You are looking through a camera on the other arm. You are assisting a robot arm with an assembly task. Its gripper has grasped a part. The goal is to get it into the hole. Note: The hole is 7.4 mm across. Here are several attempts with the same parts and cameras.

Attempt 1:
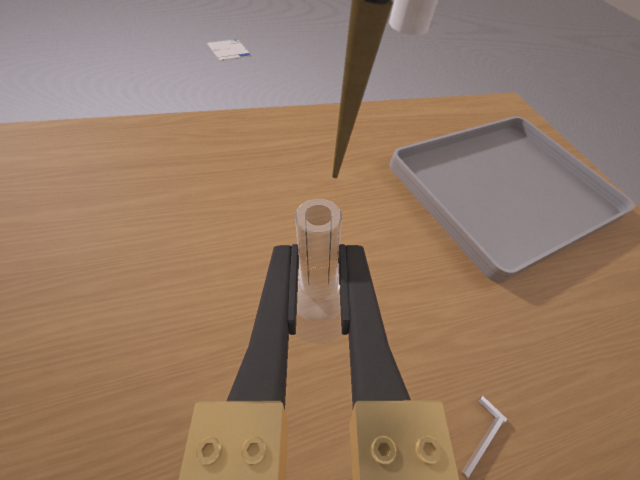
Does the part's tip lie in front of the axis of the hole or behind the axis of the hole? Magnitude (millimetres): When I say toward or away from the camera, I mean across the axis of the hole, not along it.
1 mm in front

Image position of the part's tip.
[334, 176]

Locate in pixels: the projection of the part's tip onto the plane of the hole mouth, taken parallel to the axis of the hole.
[332, 219]

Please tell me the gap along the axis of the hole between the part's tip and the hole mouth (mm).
15

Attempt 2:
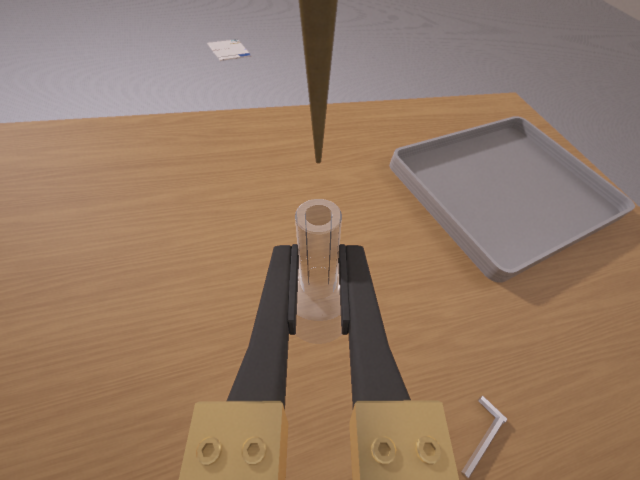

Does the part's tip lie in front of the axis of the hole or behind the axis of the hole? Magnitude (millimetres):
0 mm

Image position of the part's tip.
[318, 161]

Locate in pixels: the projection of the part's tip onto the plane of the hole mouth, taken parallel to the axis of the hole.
[318, 214]

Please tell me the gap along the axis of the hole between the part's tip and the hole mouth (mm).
18

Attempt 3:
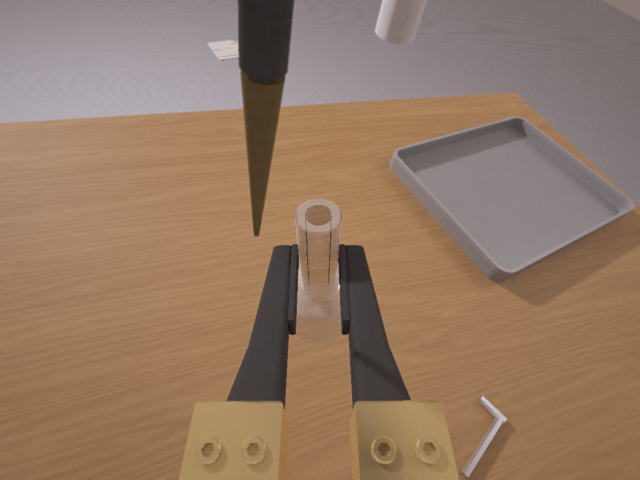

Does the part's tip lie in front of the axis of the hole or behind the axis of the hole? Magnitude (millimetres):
12 mm in front

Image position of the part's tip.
[256, 234]

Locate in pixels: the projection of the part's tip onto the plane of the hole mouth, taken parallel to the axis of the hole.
[262, 258]

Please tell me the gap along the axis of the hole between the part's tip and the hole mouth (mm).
10
